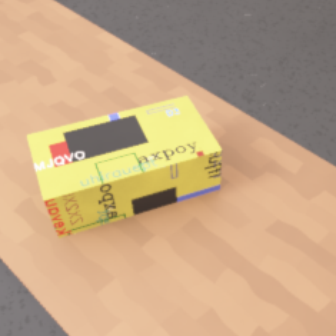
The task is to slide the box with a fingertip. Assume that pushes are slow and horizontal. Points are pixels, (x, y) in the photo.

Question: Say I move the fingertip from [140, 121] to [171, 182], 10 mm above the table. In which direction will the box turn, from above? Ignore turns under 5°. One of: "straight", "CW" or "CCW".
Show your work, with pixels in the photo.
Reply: In the photo, it goes mostly down.
The center of mass is at [126, 163]. Projected to the push's height, it's at [127, 171].
The push's line passes right of the center of mass.
Pushing down, right of the center of mass, turns it clockwise.
Answer: CW
